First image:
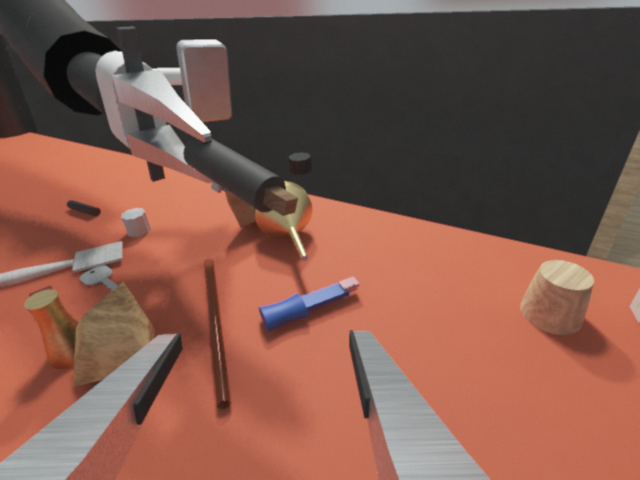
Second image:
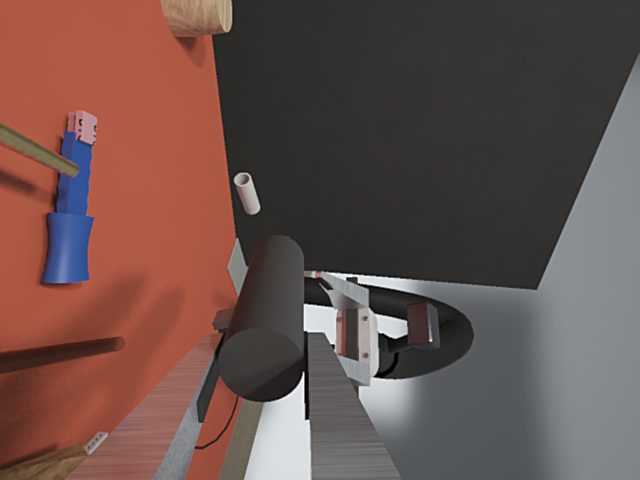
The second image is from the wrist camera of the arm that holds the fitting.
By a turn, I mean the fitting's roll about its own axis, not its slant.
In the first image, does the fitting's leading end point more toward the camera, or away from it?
Toward
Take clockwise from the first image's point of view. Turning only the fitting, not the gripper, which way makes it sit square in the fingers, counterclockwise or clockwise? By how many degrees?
Counterclockwise, 12°
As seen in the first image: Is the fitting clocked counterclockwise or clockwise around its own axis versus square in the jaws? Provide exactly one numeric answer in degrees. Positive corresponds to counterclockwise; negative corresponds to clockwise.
-12
